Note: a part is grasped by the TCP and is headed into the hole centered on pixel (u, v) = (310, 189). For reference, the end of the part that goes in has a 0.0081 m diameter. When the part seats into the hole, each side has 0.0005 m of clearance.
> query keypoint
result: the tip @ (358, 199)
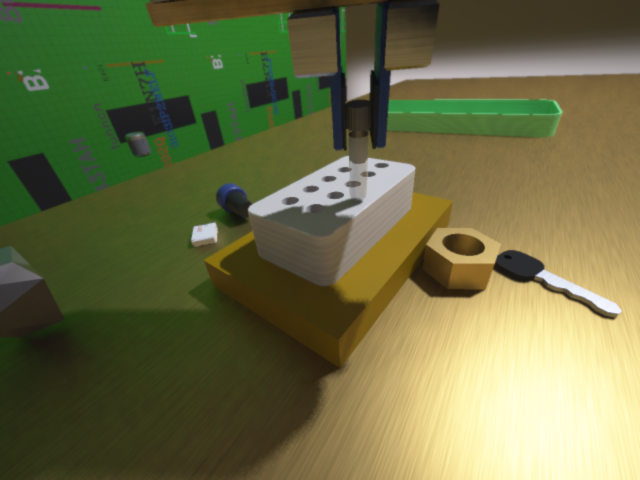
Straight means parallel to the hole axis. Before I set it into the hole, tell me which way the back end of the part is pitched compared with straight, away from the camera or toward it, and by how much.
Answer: Toward the camera by 8.4°
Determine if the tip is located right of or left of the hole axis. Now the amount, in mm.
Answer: right, 23.8 mm
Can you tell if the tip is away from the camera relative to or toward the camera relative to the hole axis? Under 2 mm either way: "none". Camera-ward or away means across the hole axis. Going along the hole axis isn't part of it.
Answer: toward
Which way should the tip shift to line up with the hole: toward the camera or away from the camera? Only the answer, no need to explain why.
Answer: away
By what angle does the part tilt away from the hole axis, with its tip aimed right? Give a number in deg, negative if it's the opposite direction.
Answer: 0.5
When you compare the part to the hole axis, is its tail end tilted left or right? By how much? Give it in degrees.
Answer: left, 0.5°
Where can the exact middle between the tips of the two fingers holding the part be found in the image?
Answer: (358, 138)
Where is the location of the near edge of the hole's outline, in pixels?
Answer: (310, 192)
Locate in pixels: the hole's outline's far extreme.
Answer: (311, 185)
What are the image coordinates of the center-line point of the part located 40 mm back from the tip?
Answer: (358, 114)
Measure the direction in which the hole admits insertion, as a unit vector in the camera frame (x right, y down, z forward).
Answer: [0.08, 0.83, 0.55]
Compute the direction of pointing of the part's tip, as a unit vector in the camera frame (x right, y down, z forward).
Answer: [0.09, 0.74, 0.67]
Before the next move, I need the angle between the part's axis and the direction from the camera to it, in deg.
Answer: 55.6°
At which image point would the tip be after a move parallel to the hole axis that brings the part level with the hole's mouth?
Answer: (358, 200)
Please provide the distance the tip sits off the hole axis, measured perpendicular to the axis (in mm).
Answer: 29.2 mm
